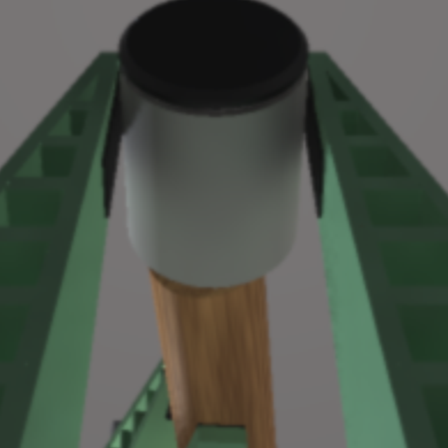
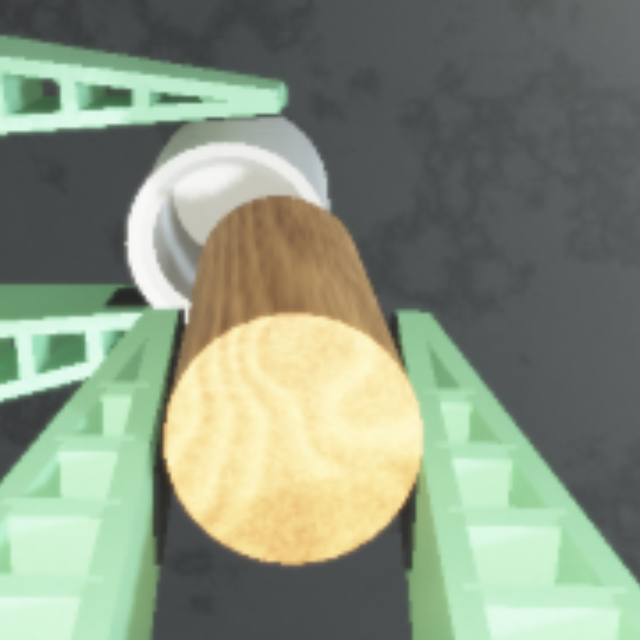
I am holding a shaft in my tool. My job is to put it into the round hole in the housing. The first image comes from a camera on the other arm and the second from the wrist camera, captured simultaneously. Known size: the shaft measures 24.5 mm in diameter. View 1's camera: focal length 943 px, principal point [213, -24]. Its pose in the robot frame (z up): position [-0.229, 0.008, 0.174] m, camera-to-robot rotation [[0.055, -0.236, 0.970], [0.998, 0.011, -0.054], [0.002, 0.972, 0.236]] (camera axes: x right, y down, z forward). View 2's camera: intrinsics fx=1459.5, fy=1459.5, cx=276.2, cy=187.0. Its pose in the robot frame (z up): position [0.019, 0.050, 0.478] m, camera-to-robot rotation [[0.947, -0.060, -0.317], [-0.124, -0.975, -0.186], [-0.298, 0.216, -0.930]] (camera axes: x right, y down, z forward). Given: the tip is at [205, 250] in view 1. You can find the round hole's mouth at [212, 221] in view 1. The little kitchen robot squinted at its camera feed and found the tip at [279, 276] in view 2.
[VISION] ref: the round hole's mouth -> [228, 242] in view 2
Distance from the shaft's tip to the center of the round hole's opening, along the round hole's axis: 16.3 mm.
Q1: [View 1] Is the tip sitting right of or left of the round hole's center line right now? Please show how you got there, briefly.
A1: Tip at [205, 250], round hole at [212, 221]
Gap along the axis ≈ 16.3 mm
Pushed straight in, it lands at [205, 191]
Its miss has a component of 7.7 px left
Scale that way ≈ 5.07 px/mm
Offset = 7.7 / 5.07 = 1.5 mm
=> left

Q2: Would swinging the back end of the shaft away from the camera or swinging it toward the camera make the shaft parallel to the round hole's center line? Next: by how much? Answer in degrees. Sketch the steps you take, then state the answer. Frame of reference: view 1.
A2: Tip at [205, 250]
50 mm back along its center line: [221, 395]
If it were straight, that would be at [205, 404]
The difference has a component of 8.7 px away from the camera
At about 3.73 px/mm, that's 8.7 / 3.73 = 2.3 mm
Its back end leans asin(2.3 / 50) = 3° that way, so its tip points toward the camera
=> toward, 3 degrees

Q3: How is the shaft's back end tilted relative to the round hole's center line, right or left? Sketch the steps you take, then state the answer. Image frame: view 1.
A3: Tip at [205, 250]
50 mm back along its center line: [221, 395]
If it were straight, that would be at [205, 404]
The difference has a component of 16.3 px right
At about 4.22 px/mm, that's 16.3 / 4.22 = 3.9 mm
Its back end leans asin(3.9 / 50) = 4° that way, so its tip points left
=> right

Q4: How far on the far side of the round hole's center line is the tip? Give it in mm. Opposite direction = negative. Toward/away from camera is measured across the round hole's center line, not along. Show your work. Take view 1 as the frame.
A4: View 1: tip at [205, 250], round hole at [212, 221]
View 2: tip at [279, 276], round hole at [228, 242]
Let g be the gap along the axis, d the offset away from view 1's camera, and s the offset to the right in view 1
s ≈ -1.5 mm
In view 1 it looks 5.8 mm out along the axis: 0.72 g - 0.7 d = 5.8
In view 2 it looks 8.6 mm across the axis (right is positive): 0.96 d - 0.3 s = 8.6
Solving: g = 16.3 mm, d = 8.5 mm
=> 8.5

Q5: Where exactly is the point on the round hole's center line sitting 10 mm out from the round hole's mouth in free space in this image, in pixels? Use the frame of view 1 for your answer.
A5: [212, 259]

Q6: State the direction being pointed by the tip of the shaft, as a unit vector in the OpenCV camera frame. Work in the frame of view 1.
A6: [-0.07, -0.84, -0.53]

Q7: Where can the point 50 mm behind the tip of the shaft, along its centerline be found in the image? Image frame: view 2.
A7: [286, 358]

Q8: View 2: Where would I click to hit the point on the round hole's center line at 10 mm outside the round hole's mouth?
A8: [224, 258]

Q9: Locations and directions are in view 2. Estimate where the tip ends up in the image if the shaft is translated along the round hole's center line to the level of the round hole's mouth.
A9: [281, 248]
